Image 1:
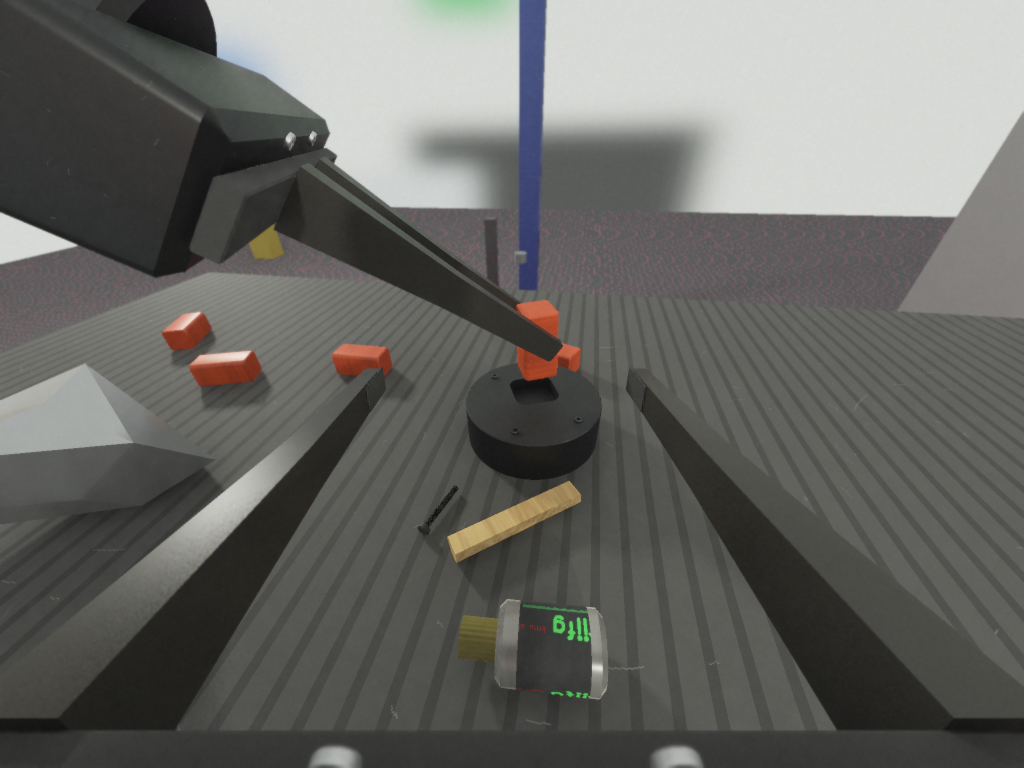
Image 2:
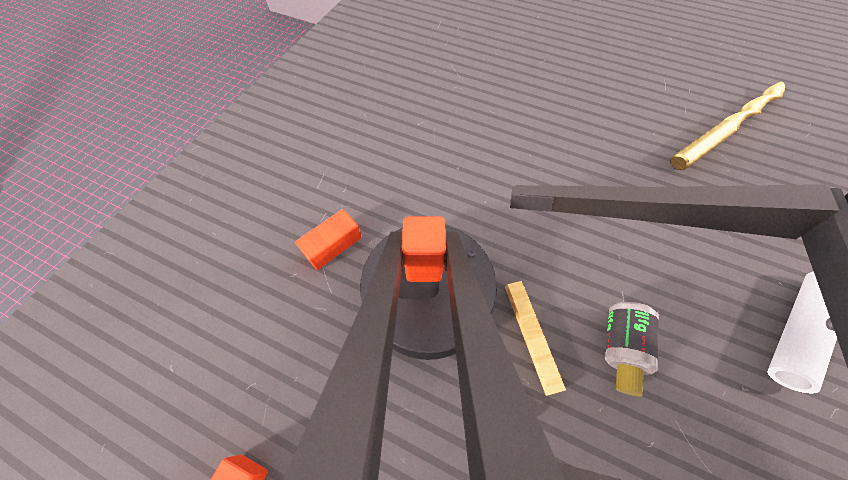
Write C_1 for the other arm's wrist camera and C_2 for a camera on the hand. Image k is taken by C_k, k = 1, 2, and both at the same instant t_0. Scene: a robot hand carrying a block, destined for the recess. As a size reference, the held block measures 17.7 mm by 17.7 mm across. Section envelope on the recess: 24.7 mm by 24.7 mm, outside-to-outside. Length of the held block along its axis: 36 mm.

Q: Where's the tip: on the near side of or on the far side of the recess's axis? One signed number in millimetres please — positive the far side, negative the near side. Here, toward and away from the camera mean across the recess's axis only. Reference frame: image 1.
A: -3.9
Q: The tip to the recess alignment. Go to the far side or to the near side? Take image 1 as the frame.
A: far side
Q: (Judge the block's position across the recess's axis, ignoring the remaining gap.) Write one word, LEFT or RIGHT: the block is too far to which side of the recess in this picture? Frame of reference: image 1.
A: RIGHT
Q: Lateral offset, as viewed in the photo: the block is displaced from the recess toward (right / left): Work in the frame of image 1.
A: Right
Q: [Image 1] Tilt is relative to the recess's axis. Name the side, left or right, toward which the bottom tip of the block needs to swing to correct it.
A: left
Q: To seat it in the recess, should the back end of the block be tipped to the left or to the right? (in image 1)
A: right
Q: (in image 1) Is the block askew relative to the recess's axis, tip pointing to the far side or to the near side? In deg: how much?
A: 1° to the far side
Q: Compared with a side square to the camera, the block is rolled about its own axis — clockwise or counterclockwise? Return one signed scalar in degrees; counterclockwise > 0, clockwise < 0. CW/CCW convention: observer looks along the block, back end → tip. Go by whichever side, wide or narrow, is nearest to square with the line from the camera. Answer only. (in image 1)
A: 17
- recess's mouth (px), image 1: [533, 389]
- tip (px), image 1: [537, 370]
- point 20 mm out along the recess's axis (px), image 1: [534, 359]
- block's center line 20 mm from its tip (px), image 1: [536, 337]
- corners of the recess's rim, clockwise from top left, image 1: [507, 380], [547, 374], [562, 399], [518, 406]
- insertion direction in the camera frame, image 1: [0.02, 0.82, 0.57]
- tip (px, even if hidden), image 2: [424, 265]
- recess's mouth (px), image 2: [416, 277]
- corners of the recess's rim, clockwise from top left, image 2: [394, 256], [438, 256], [439, 299], [392, 298]
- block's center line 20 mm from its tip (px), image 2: [424, 249]
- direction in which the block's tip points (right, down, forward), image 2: [0.00, 0.43, 0.90]
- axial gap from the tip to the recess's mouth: 16.0 mm
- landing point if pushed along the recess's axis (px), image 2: [424, 277]
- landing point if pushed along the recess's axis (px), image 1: [536, 394]
